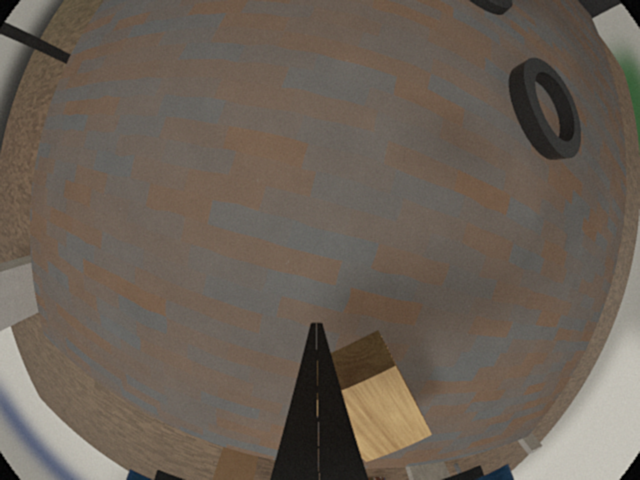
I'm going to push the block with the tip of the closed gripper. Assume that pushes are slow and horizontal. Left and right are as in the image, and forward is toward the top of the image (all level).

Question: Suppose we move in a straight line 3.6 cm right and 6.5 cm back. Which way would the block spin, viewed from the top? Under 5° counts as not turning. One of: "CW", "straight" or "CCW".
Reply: straight

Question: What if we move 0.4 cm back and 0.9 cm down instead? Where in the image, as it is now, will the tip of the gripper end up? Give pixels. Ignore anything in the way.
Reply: (316, 324)

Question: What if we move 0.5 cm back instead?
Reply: (316, 332)

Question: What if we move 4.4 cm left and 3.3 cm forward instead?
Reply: (243, 275)
